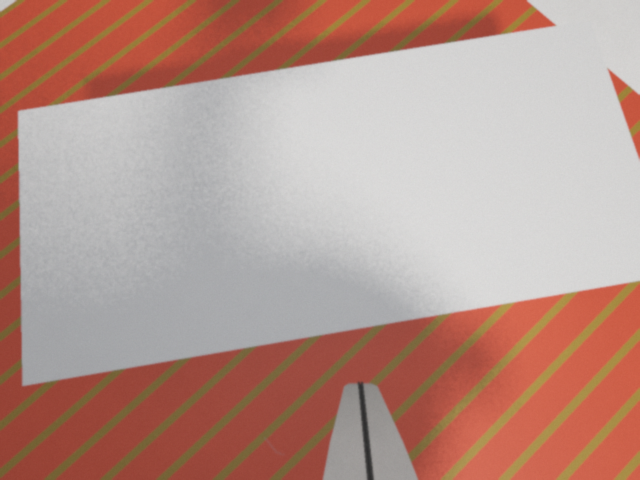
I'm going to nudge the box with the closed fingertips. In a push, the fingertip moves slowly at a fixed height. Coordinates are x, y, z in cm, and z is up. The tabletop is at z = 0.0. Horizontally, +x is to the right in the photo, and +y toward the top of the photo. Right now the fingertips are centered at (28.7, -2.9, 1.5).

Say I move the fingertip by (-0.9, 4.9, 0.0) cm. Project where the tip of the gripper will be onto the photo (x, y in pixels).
(327, 220)

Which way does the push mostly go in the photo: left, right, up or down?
up

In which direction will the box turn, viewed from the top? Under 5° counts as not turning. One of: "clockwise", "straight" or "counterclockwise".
straight

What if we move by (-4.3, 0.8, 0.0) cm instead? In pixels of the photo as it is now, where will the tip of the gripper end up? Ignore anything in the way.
(207, 360)
